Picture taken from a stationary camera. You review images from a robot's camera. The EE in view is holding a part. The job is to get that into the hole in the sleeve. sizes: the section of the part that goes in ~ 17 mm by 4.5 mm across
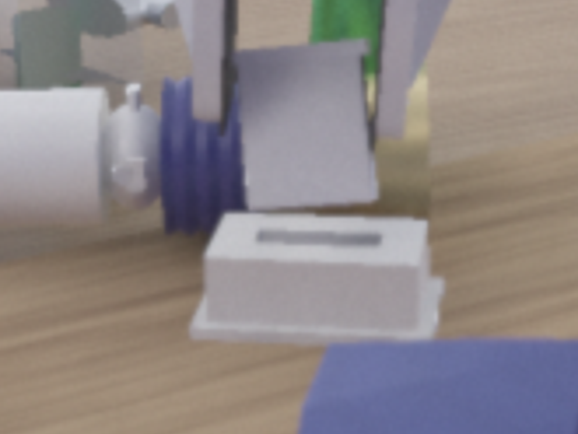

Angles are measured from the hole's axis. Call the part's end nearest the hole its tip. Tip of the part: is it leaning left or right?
Right.
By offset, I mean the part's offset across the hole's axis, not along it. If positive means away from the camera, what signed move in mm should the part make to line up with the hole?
+10 mm
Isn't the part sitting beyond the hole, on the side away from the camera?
No
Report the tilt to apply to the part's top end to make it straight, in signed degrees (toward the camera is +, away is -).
+17°
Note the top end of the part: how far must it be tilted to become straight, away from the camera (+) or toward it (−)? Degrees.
-17°
